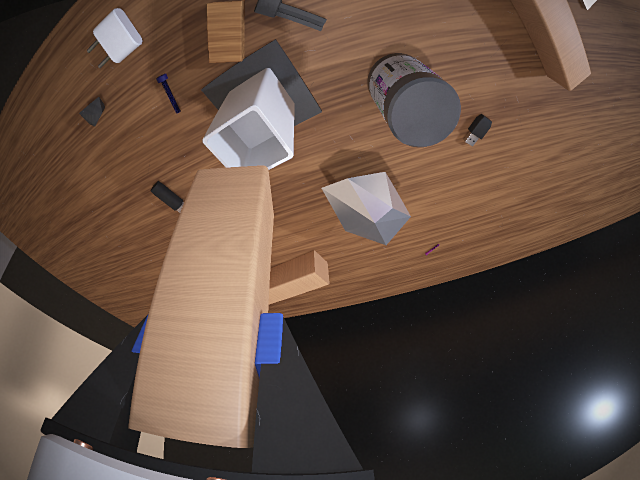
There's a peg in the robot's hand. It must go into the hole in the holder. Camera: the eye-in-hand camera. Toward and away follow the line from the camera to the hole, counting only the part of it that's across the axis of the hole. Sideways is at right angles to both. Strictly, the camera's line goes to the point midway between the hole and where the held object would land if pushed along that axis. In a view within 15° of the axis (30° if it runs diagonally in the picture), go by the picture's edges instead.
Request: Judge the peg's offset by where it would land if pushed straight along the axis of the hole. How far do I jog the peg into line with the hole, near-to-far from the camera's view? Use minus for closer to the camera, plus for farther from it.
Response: -8 mm
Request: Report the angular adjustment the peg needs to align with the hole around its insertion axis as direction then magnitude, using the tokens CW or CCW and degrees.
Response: CCW 30
